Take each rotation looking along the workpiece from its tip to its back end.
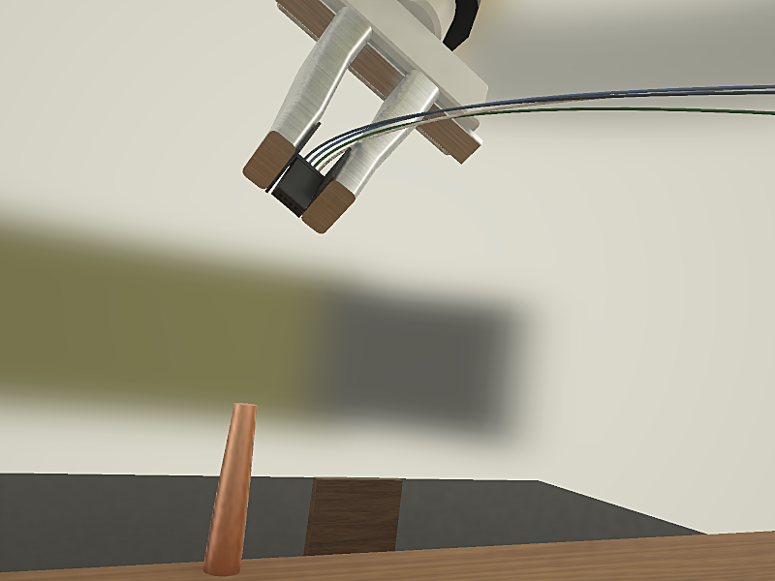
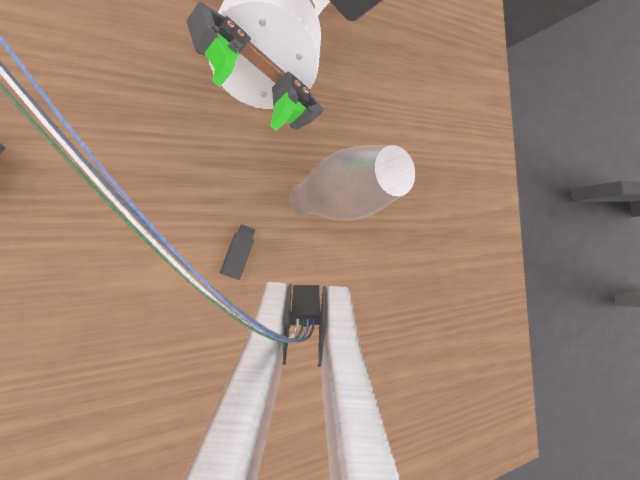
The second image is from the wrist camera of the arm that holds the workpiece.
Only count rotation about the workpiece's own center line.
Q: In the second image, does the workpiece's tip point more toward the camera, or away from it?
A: away

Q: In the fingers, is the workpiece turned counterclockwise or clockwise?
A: clockwise
